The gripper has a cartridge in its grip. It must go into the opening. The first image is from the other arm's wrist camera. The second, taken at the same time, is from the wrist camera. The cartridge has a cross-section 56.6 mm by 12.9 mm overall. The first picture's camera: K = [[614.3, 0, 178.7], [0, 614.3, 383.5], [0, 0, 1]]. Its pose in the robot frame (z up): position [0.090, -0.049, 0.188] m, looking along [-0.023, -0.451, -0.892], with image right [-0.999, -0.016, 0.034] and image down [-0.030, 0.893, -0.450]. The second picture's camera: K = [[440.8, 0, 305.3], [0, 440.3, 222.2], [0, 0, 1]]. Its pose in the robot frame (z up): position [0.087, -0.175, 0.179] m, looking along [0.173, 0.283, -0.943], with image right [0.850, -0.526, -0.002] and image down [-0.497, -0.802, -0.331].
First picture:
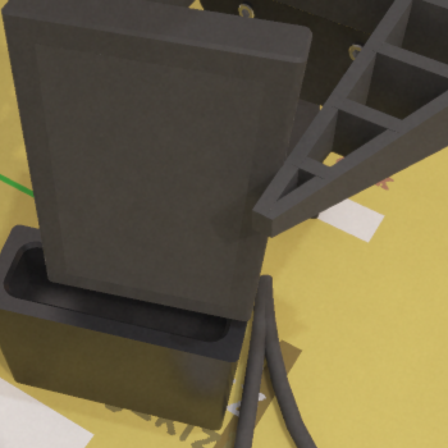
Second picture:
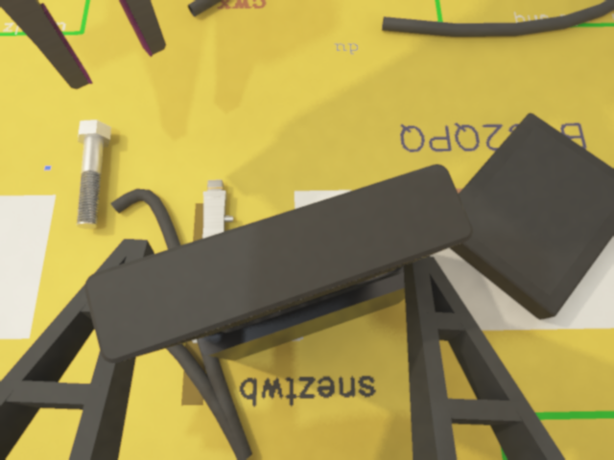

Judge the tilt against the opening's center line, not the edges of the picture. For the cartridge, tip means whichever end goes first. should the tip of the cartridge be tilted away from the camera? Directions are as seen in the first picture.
yes

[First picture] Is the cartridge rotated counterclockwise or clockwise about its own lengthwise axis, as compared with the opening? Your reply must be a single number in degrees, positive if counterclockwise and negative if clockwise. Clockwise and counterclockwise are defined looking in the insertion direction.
1

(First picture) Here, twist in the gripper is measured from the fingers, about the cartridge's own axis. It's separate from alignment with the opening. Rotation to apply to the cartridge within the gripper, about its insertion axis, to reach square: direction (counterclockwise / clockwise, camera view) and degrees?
clockwise, 22°

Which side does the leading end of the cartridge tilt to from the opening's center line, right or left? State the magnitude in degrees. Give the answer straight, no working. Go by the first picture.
left, 1°
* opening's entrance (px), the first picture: (120, 289)
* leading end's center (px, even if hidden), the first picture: (152, 286)
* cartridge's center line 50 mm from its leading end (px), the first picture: (155, 117)
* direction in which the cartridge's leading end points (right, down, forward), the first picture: [-0.05, 0.57, 0.82]
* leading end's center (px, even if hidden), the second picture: (281, 286)
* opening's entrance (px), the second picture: (306, 270)
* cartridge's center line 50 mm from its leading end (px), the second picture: (284, 269)
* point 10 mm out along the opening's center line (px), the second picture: (306, 262)
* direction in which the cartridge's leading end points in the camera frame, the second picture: [-0.06, 0.21, 0.98]
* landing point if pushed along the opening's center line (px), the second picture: (282, 287)
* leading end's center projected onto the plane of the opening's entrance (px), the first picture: (152, 289)

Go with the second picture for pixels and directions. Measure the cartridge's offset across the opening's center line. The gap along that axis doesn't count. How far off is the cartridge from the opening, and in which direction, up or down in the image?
5.2 mm down

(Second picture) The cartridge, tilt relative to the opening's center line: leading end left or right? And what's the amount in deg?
left, 4°
